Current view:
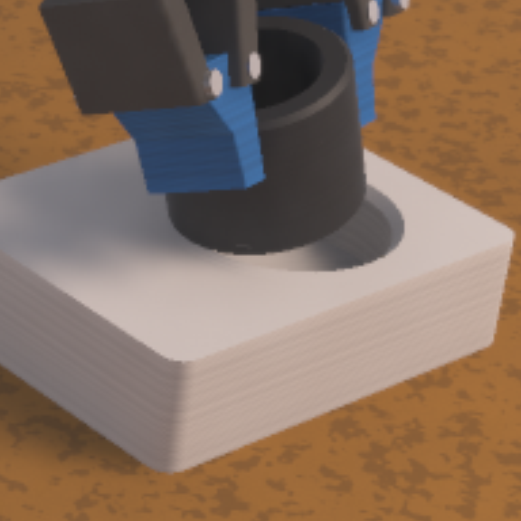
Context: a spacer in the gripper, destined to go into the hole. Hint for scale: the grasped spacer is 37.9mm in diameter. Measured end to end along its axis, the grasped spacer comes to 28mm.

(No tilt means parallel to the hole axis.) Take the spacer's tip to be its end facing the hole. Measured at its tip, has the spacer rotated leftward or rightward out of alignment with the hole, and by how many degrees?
Rightward, 13°

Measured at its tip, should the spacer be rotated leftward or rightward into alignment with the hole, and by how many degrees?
Leftward, 13°

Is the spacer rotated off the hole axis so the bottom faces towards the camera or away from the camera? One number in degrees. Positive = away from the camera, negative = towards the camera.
9

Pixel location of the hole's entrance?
(286, 213)

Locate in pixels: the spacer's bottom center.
(266, 194)

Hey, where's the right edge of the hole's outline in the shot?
(394, 227)

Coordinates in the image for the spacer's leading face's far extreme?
(271, 137)

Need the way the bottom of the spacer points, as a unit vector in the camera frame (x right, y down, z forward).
[0.19, 0.73, 0.66]

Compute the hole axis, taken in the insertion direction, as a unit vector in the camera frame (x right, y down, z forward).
[-0.06, 0.82, 0.57]

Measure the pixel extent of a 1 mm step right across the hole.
5.2

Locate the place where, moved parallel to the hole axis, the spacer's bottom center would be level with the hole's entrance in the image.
(262, 219)

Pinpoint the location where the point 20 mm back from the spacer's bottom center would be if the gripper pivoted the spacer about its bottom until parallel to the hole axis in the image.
(279, 98)

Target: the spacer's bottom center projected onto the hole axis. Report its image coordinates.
(289, 188)
